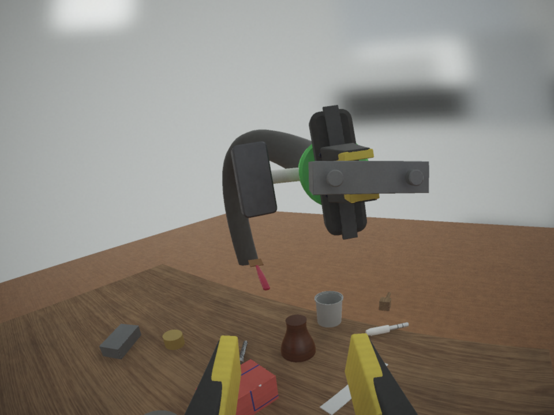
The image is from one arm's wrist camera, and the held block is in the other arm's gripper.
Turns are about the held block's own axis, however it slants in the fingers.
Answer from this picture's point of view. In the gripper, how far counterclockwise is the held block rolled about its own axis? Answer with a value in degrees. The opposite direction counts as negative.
-8
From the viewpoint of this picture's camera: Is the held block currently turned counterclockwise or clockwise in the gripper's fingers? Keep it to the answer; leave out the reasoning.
clockwise
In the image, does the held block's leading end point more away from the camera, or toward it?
toward
